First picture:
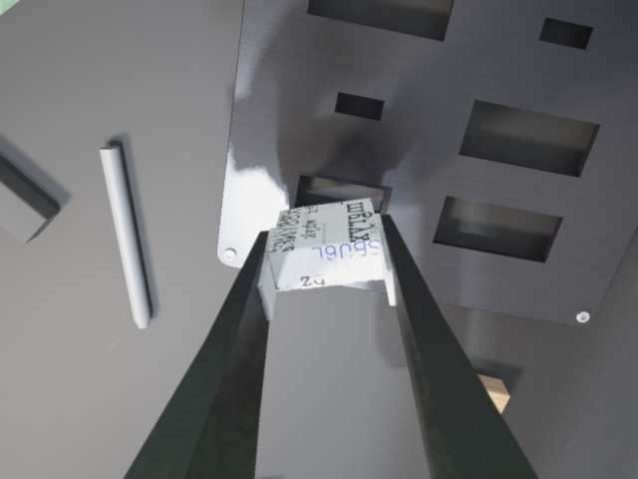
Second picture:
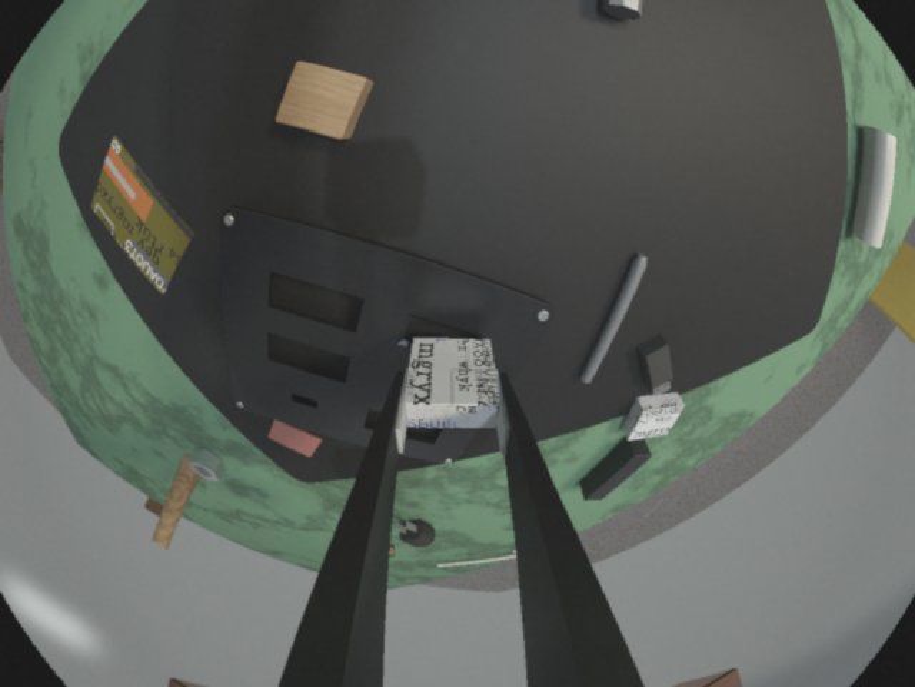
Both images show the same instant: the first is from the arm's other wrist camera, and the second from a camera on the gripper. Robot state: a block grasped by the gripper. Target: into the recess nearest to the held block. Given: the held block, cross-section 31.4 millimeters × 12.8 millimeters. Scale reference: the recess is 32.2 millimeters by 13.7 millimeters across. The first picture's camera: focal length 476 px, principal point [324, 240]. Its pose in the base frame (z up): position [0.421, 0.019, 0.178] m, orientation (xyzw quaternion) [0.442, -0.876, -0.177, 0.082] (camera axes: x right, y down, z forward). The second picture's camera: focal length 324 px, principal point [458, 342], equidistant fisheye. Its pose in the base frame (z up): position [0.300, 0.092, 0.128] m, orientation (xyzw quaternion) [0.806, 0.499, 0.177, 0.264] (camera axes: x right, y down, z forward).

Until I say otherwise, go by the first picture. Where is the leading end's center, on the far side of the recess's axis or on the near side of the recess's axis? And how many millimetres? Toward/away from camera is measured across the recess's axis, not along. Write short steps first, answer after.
The first picture: leading end at [327, 221], recess at [339, 201]
The second picture: leading end at [451, 350], recess at [440, 340]
Let g be the gap along the axis, d the offset away from the first picture's camera, and s the offset to the right in the first picture
s ≈ -4.4 mm
In the first picture it looks 6.7 mm out along the axis: 0.31 g + 0.95 d + 0.04 s = 6.7
In the second picture it looks 4.1 mm out along the axis: 0.6 g - 0.8 d - 0.08 s = 4.1
Solving: g = 11.1 mm, d = 3.6 mm
=> far side, 3.6 mm

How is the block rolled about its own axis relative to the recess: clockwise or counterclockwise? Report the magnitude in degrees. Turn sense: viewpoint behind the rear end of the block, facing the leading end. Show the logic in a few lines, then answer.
Across its leading end, its midline runs from [284, 226] to [371, 215]
Matched to the recess, that would run from [284, 213] to [370, 228]
So it's rolled about 19° counterclockwise
=> counterclockwise, 19 degrees

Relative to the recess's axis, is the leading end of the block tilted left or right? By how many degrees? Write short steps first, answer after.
Leading end at [327, 221]
30 mm back along its center line: [327, 256]
If it were straight, that would be at [327, 256]
The difference has a component of 0.0 px right
At about 3.42 px/mm, that's 0.0 / 3.42 = 0.0 mm
Its rear end leans asin(0.0 / 30) = 0° that way
=> 0 degrees

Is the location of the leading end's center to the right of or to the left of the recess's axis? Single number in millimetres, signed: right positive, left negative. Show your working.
Leading end at [327, 221], recess at [339, 201]
Gap along the axis ≈ 11.1 mm
Pushed straight in, it lands at [327, 210]
Its miss has a component of 11.8 px left
Scale that way ≈ 2.7 px/mm
Offset = 11.8 / 2.7 = 4.4 mm
=> -4.4

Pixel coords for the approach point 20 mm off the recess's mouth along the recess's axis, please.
[340, 219]

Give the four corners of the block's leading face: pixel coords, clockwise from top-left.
[281, 210], [369, 199], [372, 231], [287, 242]

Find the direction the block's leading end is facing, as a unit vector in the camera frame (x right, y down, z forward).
[0.01, -0.38, 0.92]

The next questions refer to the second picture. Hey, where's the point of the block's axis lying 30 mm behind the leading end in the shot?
[451, 403]

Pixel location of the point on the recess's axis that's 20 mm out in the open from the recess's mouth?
[439, 369]

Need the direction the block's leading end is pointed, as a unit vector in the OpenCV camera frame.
[-0.02, -0.60, 0.80]

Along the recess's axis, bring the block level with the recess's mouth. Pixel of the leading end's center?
[451, 335]
